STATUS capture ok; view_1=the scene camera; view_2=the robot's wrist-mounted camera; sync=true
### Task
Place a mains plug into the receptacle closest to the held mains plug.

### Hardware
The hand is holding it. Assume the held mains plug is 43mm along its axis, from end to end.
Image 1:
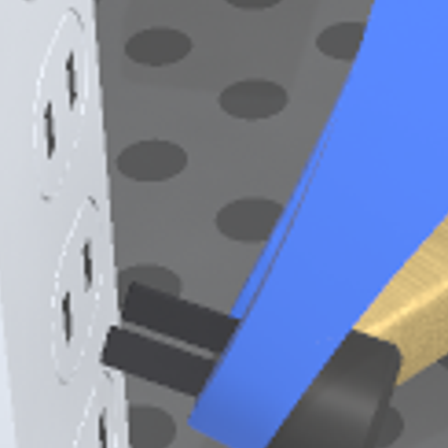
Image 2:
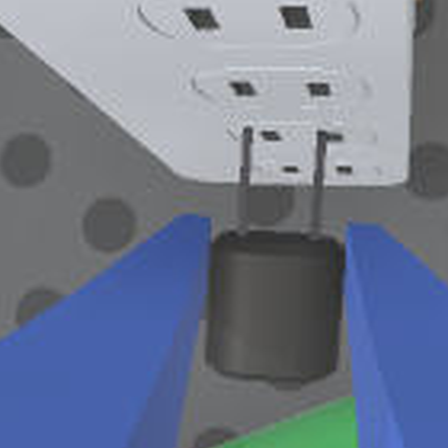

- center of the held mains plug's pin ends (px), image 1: [115, 321]
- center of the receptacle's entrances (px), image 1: [77, 290]
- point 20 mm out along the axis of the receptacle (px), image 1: [207, 303]
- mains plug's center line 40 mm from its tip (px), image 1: [365, 410]
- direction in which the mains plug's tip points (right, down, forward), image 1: [-0.94, -0.32, 0.06]
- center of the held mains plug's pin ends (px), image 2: [284, 129]
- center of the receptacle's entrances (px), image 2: [281, 89]
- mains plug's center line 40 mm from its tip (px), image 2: [271, 354]
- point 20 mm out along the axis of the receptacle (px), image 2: [274, 208]
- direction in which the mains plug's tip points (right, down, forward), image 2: [0.05, -0.98, -0.18]
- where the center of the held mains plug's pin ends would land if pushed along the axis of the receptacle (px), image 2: [286, 98]
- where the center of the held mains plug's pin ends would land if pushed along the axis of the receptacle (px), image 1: [80, 318]

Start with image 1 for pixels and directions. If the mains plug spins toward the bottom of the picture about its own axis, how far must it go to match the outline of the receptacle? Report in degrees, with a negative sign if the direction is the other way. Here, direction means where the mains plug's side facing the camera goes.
7.8

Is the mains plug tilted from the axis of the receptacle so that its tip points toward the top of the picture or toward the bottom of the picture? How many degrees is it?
up, 13.8 degrees

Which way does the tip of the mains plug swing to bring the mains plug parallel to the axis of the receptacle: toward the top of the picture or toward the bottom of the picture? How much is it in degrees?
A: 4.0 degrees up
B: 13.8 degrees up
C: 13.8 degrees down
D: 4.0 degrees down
C

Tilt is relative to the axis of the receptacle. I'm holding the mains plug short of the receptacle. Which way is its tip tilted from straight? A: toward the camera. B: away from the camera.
A

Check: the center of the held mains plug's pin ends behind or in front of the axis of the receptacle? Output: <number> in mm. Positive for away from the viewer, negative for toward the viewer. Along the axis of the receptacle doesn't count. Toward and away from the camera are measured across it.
3.7

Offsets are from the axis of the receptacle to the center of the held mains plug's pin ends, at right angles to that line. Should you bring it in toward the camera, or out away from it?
In toward the camera

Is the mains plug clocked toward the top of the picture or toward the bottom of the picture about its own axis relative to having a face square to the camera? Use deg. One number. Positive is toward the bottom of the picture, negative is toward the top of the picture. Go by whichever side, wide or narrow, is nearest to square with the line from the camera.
34.4

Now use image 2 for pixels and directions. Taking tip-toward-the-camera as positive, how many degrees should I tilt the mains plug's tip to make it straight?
-16.0 degrees

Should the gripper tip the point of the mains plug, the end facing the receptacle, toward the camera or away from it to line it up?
Away from it
